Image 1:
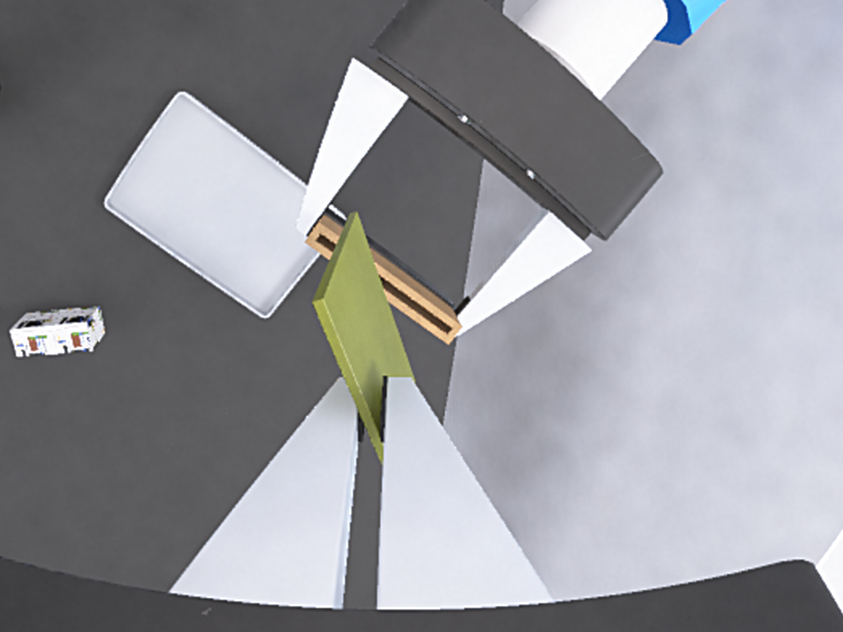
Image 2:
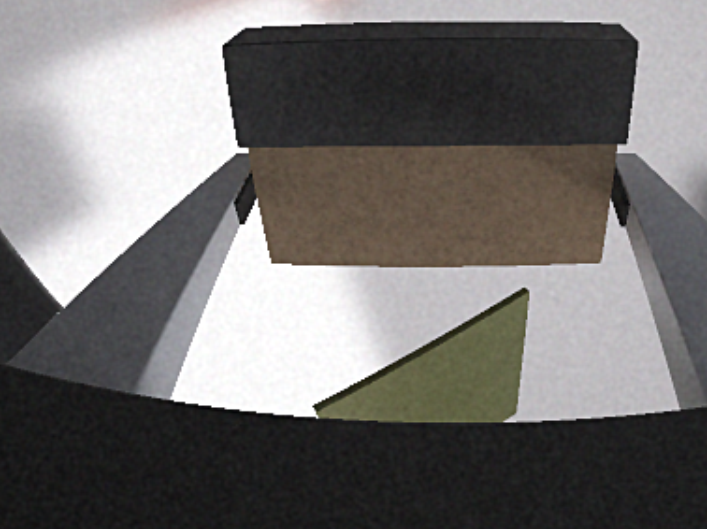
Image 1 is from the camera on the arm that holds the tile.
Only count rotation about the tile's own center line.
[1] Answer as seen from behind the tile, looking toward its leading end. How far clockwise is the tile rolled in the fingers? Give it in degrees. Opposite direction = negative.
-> -17
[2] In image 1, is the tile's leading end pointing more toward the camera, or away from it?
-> Away
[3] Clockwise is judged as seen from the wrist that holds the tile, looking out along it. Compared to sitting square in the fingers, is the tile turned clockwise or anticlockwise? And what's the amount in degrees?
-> Anticlockwise, 17 deg
